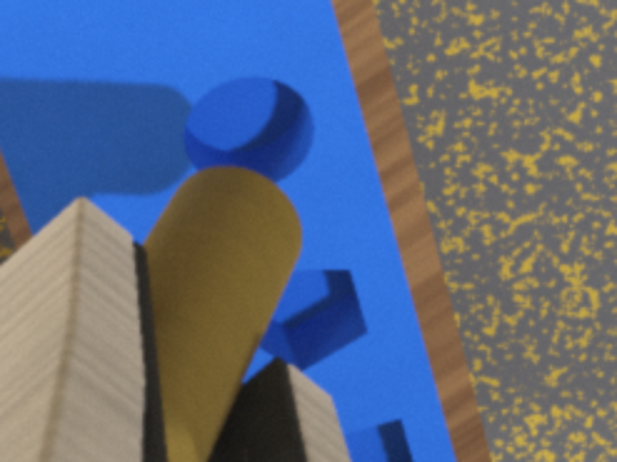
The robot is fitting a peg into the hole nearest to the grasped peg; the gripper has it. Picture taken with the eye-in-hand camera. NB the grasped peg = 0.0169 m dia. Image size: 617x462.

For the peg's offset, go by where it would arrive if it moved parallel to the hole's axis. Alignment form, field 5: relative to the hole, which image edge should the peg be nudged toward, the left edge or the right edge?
Right edge
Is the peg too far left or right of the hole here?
left
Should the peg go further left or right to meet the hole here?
right
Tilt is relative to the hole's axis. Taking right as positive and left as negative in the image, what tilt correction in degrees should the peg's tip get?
-20°
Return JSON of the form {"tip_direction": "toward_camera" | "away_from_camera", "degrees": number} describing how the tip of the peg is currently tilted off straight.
{"tip_direction": "away_from_camera", "degrees": 9}
